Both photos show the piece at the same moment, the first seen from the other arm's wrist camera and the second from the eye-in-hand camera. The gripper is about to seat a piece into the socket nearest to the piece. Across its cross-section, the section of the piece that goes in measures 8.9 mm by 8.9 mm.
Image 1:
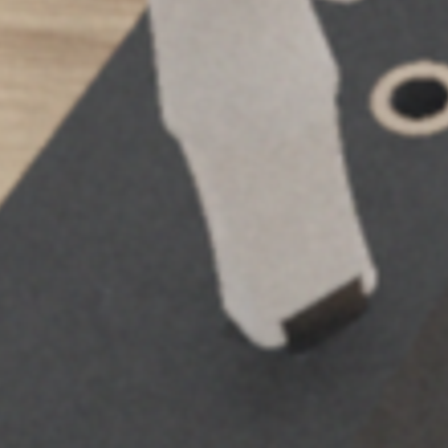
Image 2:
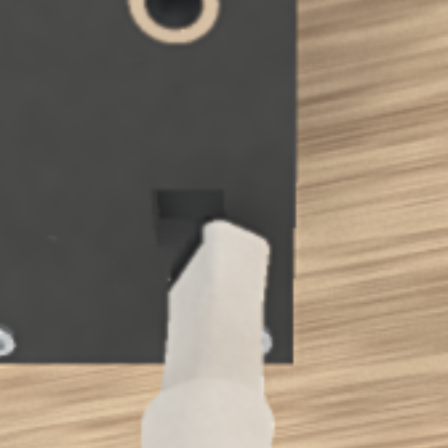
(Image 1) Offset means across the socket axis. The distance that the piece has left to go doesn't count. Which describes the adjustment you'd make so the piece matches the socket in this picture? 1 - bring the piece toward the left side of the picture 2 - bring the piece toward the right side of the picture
1

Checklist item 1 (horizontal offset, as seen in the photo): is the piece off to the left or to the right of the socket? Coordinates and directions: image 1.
Right

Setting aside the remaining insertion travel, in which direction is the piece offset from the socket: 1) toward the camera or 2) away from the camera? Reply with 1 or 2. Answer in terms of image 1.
1

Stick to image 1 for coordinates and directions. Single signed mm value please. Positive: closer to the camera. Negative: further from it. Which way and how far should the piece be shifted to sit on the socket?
-3.9

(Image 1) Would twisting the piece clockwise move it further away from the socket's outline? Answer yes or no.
Yes
